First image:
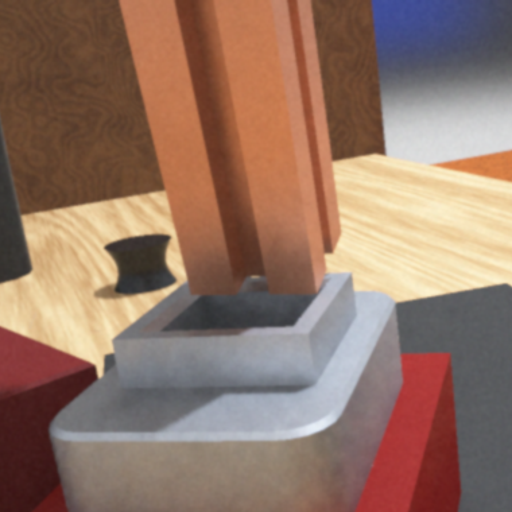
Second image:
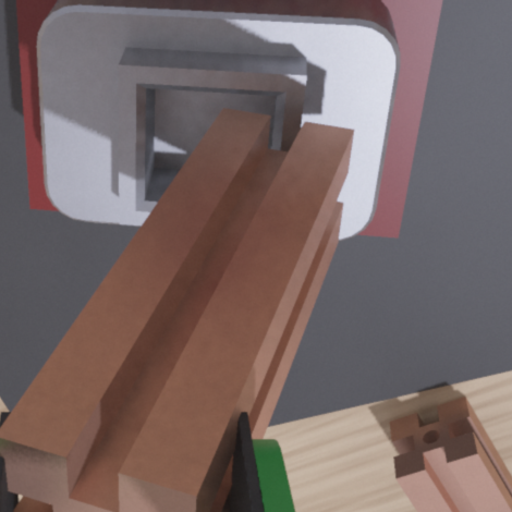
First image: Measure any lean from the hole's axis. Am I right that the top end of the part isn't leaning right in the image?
Yes

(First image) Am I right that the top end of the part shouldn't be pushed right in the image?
No

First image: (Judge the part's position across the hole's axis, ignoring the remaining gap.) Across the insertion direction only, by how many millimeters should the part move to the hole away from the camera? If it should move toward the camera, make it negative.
-16.2 mm

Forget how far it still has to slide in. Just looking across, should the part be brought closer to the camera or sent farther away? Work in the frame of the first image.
closer

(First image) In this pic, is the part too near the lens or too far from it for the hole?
Too far

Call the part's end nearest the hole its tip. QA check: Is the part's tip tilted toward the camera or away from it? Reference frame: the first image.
The tip is tilted 13° away from the camera.

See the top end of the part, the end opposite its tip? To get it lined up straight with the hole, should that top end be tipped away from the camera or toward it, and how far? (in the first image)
Away from the camera, 13 degrees.

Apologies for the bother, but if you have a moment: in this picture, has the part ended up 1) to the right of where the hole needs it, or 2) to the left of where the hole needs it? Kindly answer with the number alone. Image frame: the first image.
1

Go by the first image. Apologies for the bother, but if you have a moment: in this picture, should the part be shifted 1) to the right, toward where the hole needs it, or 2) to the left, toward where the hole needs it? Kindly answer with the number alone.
2

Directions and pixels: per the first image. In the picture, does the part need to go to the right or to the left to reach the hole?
It needs to go to the left.
